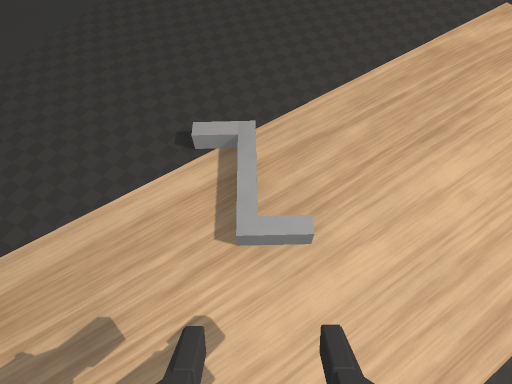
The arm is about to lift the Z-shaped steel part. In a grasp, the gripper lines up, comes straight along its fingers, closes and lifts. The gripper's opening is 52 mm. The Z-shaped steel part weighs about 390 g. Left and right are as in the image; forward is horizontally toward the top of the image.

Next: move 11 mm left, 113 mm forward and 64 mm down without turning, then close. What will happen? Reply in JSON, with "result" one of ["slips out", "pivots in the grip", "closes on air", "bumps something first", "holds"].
{"result": "bumps something first"}

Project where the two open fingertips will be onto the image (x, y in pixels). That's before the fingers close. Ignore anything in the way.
(215, 197) and (279, 196)

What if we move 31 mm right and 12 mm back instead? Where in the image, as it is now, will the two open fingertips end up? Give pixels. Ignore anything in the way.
(273, 370) and (393, 369)

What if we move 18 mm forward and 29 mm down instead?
(215, 311) and (308, 310)
